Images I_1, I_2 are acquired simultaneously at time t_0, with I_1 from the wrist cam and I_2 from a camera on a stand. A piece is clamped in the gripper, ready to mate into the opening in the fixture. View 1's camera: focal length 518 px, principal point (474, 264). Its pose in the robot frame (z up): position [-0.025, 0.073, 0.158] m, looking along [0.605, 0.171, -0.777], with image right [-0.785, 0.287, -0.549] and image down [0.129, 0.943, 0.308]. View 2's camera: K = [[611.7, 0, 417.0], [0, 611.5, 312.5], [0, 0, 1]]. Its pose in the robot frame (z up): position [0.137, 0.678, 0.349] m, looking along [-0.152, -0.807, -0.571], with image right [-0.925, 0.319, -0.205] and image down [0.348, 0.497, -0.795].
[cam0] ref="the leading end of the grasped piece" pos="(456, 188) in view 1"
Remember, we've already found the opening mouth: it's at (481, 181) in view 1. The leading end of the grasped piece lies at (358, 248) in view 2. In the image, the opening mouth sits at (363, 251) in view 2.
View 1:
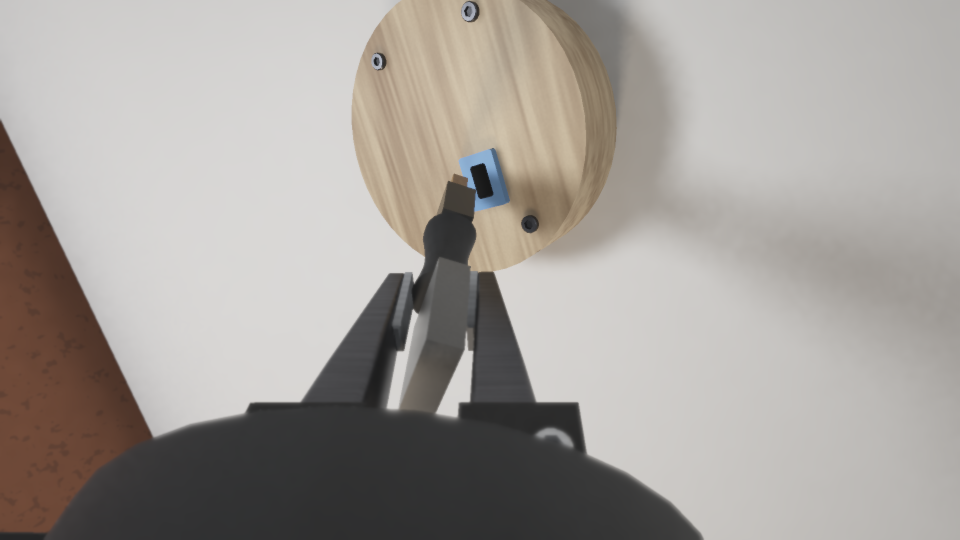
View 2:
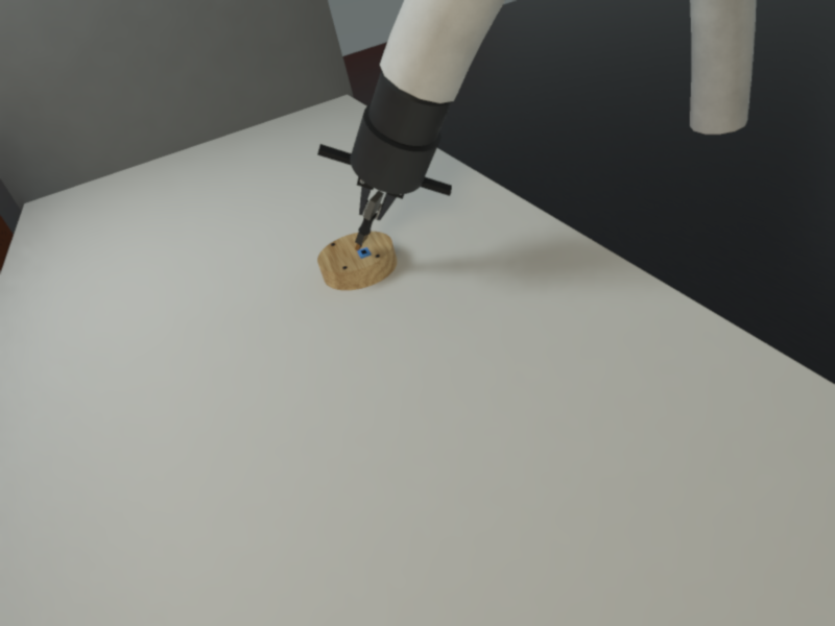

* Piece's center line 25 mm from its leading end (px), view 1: (450, 231)
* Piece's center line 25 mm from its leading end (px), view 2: (363, 232)
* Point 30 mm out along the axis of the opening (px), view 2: (356, 228)
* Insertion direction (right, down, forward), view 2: [0.21, 0.79, 0.57]
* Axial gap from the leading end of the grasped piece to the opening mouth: 6.7 mm
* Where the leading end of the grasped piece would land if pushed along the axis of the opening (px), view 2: (359, 253)
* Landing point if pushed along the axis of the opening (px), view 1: (468, 183)
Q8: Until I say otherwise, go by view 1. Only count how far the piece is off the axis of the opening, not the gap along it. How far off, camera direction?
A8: 4.9 mm too far from the camera.
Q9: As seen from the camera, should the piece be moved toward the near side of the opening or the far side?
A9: near
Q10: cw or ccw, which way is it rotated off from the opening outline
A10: cw
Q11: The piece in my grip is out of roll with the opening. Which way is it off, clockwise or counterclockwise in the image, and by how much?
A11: Clockwise, by 43.0°.
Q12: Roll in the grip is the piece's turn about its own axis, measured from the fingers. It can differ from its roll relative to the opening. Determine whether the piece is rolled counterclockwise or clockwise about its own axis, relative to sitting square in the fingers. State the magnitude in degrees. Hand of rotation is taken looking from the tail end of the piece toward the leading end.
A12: Clockwise, 21.1°
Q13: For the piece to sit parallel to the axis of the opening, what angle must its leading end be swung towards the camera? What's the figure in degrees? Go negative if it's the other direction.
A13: 24.5
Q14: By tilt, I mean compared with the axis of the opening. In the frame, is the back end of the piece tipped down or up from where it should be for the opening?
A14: down
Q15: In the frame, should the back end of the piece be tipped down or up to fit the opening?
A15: up
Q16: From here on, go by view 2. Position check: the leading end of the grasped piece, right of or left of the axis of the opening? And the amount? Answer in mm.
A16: Left, 4.9 mm
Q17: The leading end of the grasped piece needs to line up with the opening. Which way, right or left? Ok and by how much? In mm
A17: Right, 4.9 mm
